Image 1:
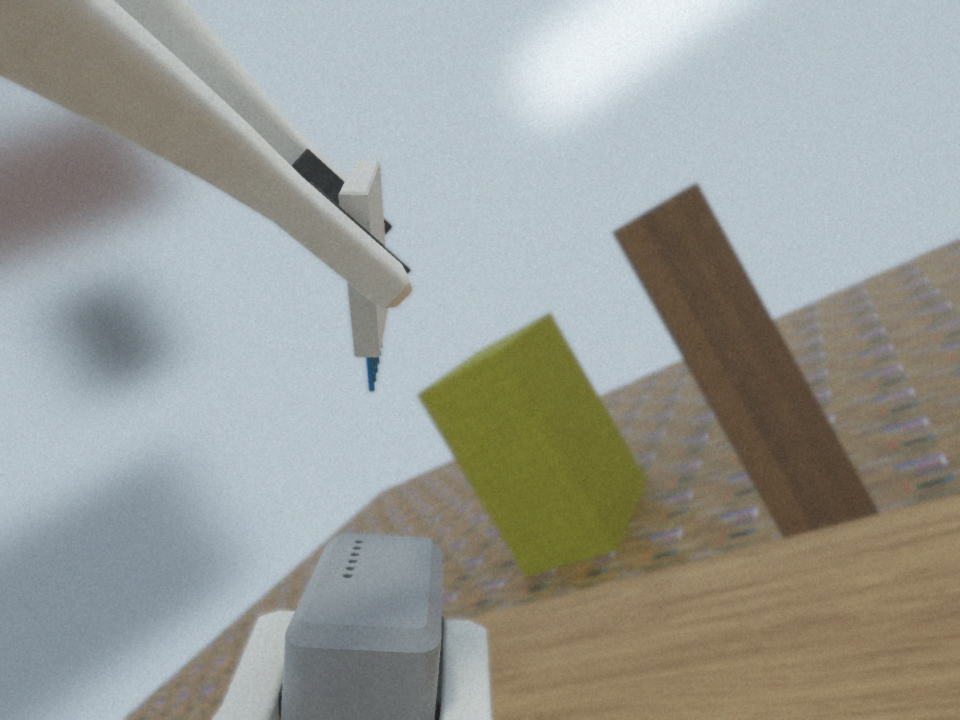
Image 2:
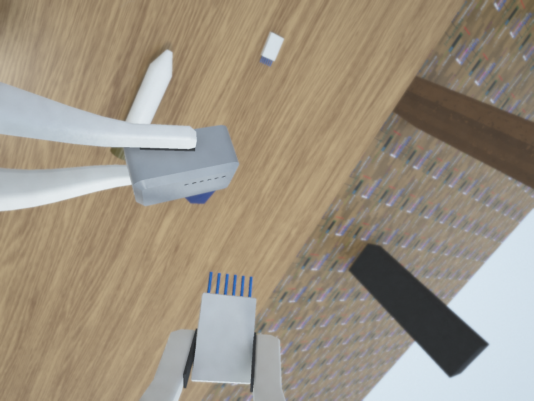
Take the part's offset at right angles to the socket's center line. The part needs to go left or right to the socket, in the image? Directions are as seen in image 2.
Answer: Right
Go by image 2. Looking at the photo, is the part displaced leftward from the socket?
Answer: Yes
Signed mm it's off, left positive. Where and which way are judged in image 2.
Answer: 0.9 mm
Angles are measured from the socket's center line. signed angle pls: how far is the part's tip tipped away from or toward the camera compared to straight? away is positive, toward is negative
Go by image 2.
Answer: +11°
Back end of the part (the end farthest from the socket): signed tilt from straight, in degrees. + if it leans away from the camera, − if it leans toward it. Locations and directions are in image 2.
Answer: -11°
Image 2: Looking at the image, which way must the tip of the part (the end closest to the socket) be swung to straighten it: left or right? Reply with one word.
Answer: left
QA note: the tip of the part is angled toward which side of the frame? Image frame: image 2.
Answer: Right
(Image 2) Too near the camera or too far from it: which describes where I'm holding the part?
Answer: Too far from it.
